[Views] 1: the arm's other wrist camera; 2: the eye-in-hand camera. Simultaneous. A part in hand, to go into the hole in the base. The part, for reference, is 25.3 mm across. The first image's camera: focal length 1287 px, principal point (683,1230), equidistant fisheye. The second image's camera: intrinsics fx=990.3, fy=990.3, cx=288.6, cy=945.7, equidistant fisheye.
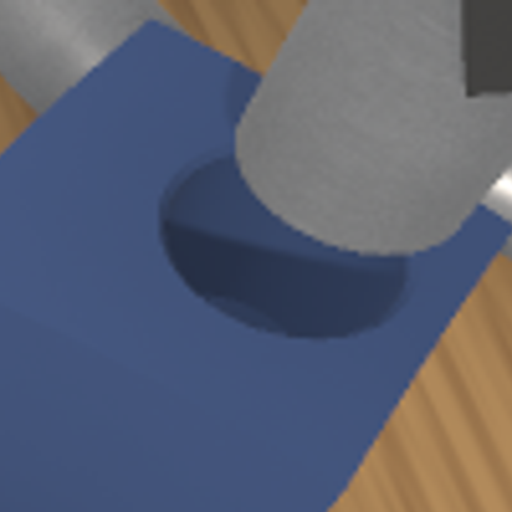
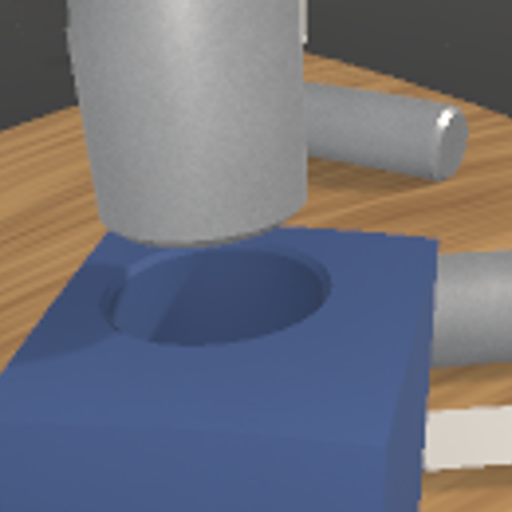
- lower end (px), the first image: (348,174)
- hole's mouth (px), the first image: (293,233)
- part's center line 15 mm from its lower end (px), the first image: (416,78)
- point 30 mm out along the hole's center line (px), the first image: (421,45)
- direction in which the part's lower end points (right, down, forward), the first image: [-0.58, 0.00, 0.81]
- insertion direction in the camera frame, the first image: [-0.58, 0.00, 0.81]
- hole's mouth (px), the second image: (214,287)
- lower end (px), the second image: (204,211)
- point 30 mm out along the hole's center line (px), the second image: (192,76)
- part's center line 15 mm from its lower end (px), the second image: (192,105)
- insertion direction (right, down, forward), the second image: [0.04, 0.39, 0.92]
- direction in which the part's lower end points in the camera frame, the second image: [0.04, 0.39, 0.92]
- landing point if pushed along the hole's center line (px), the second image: (212,282)
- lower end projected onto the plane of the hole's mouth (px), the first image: (308,236)
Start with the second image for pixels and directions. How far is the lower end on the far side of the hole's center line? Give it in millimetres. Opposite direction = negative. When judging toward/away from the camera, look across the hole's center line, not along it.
1.6
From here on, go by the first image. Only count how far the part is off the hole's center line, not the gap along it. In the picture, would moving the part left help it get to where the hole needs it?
Yes
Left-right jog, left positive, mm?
1.5 mm
